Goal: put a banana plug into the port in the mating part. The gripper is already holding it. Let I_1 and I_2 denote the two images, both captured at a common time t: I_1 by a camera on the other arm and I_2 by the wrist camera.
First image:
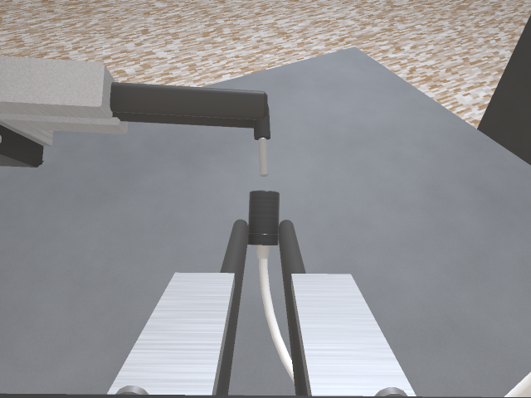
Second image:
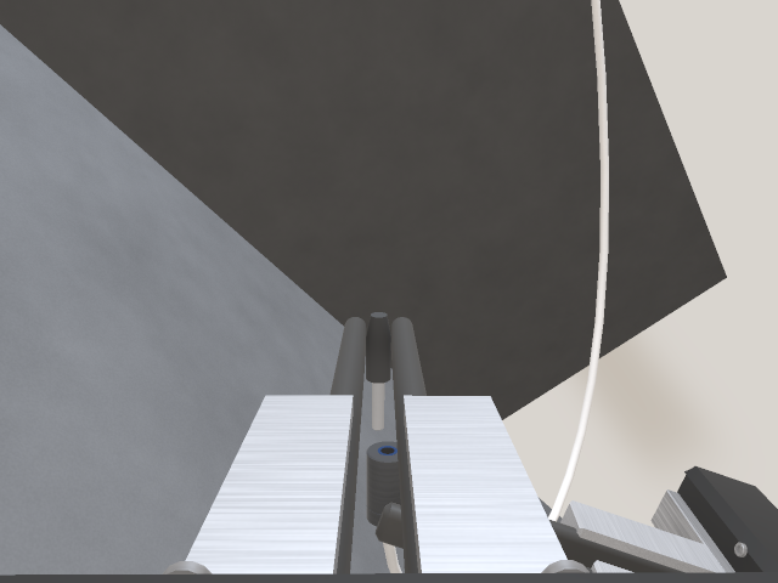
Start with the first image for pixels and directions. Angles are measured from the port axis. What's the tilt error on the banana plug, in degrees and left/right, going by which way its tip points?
5° right
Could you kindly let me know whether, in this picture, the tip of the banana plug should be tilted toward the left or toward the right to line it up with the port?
The tip should be tilted toward the left.
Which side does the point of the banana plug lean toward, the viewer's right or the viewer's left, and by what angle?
The viewer's right, 5°
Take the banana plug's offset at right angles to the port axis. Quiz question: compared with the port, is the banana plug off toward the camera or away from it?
Away from it
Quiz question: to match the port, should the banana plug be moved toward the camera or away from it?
Toward it
